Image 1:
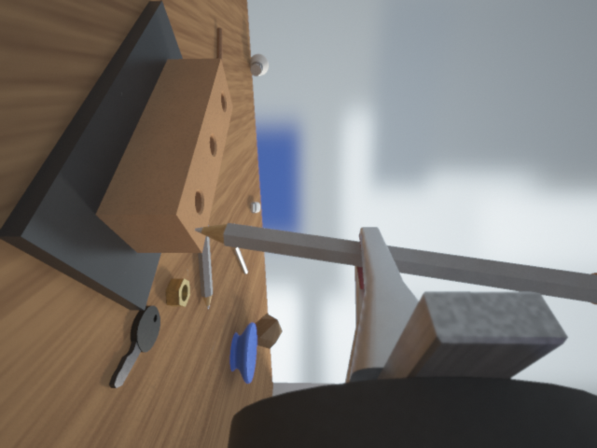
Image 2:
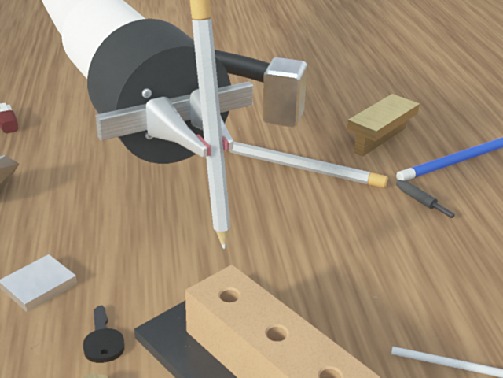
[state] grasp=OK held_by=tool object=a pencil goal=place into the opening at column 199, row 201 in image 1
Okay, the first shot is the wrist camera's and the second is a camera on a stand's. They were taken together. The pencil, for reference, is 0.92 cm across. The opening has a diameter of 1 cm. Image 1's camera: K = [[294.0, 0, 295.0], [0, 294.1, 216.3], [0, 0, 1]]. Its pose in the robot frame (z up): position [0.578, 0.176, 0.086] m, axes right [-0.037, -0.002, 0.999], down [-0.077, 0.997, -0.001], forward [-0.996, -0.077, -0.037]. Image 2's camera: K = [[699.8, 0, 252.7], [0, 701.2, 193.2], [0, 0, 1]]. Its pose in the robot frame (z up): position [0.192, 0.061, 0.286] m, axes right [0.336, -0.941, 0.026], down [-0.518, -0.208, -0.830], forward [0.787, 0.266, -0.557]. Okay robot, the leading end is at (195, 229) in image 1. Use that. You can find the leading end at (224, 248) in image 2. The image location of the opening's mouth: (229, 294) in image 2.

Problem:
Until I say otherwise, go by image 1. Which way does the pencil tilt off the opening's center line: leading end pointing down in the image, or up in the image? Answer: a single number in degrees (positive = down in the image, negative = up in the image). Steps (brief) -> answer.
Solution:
Leading end at (195, 229)
50 mm back along its center line: (334, 250)
If it were straight, that would be at (335, 229)
The difference has a component of 18.9 px down in the image
At about 2.92 px/mm, that's 18.9 / 2.92 = 6.5 mm
Its rear end leans asin(6.5 / 50) = 7° that way, so its leading end points up in the image
Answer: -7
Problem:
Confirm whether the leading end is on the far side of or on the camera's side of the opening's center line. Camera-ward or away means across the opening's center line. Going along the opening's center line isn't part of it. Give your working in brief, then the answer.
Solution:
Image 1: leading end at (195, 229), opening at (199, 201)
Image 2: leading end at (224, 248), opening at (229, 294)
Let g be the gap along the axis, d the offset away from image 1's camera, and s the offset downward in image 1
s ≈ 11.0 mm
In image 1 it looks -1.7 mm out along the axis: 0.94 g + 0.34 d - 0.01 s = -1.7
In image 2 it looks 25.4 mm out along the axis: 0.74 g - 0.64 d + 0.18 s = 25.4
Solving: g = 8.1 mm, d = -27.2 mm
Answer: camera's side
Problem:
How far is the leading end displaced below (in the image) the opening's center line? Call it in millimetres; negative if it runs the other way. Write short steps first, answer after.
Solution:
Leading end at (195, 229), opening at (199, 201)
Gap along the axis ≈ 8.2 mm
Pushed straight in, it lands at (172, 229)
Its miss has a component of 27.2 px down in the image
Scale that way ≈ 2.47 px/mm
Offset = 27.2 / 2.47 = 11.0 mm
Answer: 11.0
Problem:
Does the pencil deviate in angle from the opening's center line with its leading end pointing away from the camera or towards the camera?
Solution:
away
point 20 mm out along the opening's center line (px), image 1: (243, 201)
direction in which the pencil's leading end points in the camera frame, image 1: [-0.98, -0.13, 0.16]
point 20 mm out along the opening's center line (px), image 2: (229, 265)
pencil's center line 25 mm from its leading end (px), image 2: (220, 207)
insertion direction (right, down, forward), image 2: [-0.03, 0.83, 0.56]
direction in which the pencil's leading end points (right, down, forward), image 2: [0.07, 0.90, 0.42]
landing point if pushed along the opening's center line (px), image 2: (224, 259)
